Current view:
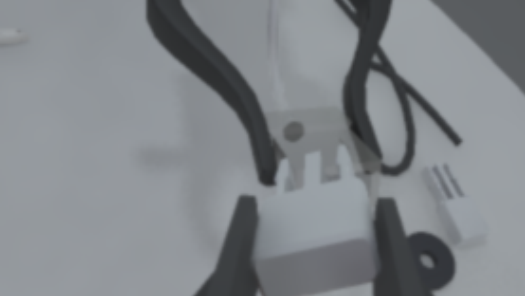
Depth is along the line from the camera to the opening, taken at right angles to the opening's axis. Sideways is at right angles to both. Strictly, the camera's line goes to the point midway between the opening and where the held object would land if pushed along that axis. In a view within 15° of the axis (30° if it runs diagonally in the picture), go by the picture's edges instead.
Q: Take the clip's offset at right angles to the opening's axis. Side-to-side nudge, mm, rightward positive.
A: 0.9 mm

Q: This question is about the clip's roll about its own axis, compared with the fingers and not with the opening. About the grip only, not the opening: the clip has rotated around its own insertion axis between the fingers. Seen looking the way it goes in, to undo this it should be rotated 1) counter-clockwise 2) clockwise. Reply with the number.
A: 2

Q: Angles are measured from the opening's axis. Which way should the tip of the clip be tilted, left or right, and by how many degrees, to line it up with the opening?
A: Left, 13 degrees

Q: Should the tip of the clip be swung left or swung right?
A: It should be swung left.

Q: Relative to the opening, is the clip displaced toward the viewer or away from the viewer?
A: Toward the viewer

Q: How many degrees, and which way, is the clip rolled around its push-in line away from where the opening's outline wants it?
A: 15° counterclockwise.

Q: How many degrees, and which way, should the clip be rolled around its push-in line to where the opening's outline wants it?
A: 15° clockwise.

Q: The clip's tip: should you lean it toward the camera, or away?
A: toward
